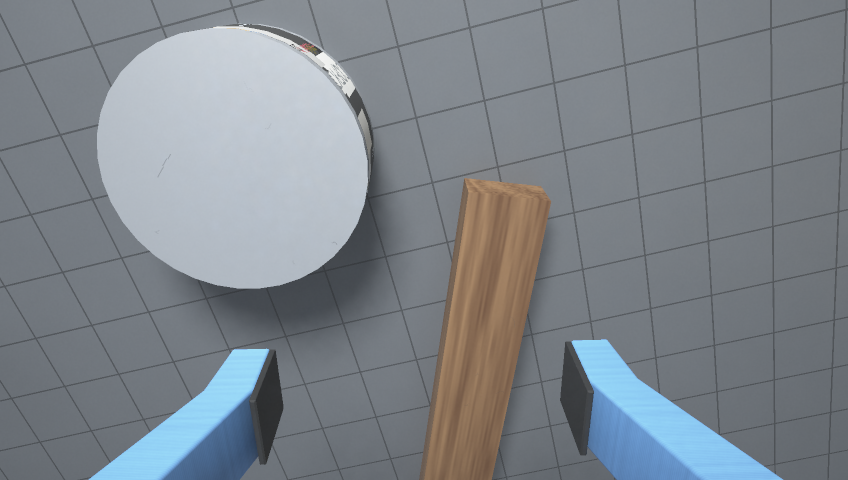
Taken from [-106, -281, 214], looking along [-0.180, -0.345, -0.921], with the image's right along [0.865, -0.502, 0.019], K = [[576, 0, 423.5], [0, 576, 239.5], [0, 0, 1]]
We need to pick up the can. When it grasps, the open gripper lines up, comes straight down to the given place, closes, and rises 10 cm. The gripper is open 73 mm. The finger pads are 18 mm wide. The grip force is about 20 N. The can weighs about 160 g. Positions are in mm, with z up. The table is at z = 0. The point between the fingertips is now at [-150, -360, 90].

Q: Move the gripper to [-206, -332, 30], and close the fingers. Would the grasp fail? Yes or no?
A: Yes
